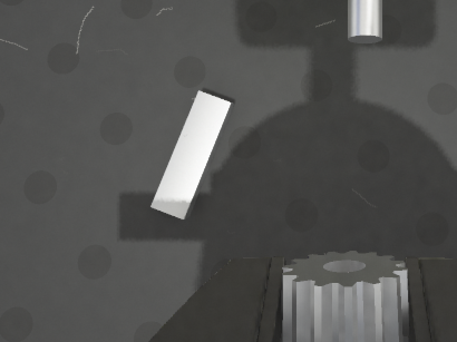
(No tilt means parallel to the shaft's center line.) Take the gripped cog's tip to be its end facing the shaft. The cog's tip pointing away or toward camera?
away
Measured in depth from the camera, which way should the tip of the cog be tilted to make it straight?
Toward the camera
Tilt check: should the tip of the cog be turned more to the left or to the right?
right
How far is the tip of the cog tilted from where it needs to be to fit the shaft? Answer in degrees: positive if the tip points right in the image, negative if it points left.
-1.7°
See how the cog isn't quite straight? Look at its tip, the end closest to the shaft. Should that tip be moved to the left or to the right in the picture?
Right
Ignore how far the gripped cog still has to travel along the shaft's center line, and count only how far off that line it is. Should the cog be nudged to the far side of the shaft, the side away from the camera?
Yes
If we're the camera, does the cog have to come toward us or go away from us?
away from us
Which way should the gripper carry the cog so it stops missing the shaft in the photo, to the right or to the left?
It should carry it to the right.
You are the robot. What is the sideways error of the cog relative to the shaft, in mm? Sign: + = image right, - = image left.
-3.7 mm
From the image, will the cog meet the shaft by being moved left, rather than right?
No
